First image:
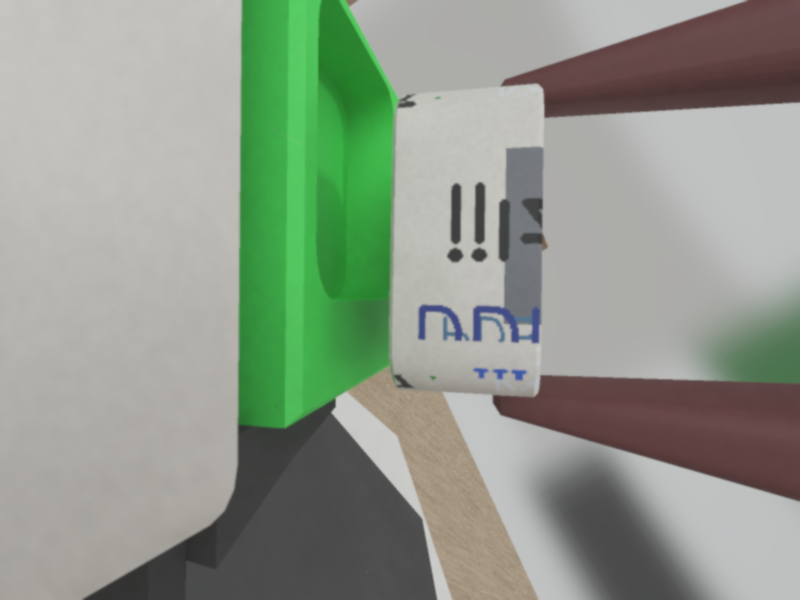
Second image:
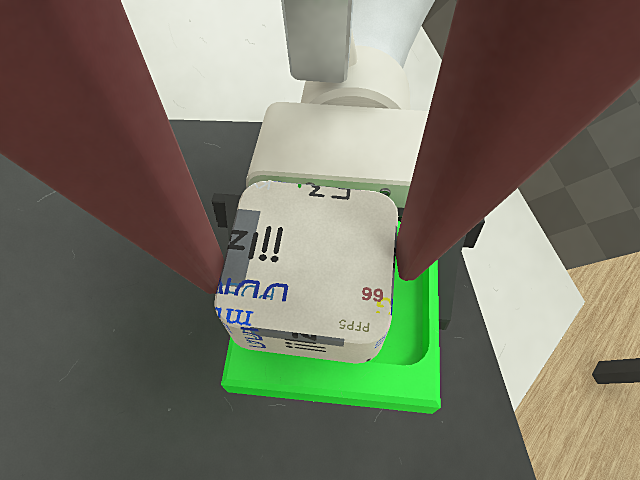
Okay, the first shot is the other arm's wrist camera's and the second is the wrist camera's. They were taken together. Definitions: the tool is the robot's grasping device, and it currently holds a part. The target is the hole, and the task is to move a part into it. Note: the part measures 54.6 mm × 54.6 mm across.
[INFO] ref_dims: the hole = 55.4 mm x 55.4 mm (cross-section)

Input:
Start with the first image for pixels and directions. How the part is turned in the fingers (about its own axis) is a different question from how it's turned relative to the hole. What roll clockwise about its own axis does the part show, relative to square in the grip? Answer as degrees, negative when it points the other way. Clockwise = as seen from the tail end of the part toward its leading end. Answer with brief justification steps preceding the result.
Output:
Across its leading end, its midline runs from (416, 373) to (420, 137)
Square in the fingers, that would run from (420, 368) to (416, 131)
So it's rolled about 11° clockwise
=> +11

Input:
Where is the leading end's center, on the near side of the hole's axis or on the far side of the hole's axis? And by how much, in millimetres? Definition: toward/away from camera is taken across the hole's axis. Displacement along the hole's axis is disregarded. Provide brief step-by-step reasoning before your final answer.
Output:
The first image: leading end at (418, 254), hole at (365, 175)
The second image: leading end at (312, 284), hole at (357, 290)
Let g be the gap along the axis, d the offset away from the first image's camera, and s the offset downward in the first image
s ≈ 17.8 mm
In the first image it looks 10.8 mm out along the axis: 0.96 g + 0.28 d - 0.02 s = 10.8
In the second image it looks -0.6 mm out along the axis: 0.39 g - 0.89 d - 0.24 s = -0.6
Solving: g = 11.4 mm, d = 0.9 mm
=> far side, 0.9 mm

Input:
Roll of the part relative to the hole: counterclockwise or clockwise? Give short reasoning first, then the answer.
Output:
Across its leading end, its midline runs from (416, 373) to (420, 137)
Matched to the hole, that would run from (417, 372) to (419, 136)
So it's rolled about 2° clockwise
=> clockwise
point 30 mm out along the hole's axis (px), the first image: (504, 168)
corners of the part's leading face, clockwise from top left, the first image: (393, 82), (437, 171), (433, 361), (387, 392)
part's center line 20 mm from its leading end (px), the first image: (509, 254)
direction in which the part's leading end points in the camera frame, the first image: [-0.98, -0.01, 0.22]
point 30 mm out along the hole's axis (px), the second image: (363, 256)
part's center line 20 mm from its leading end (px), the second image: (310, 260)
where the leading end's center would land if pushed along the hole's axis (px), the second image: (313, 295)
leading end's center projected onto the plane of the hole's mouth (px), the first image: (369, 255)
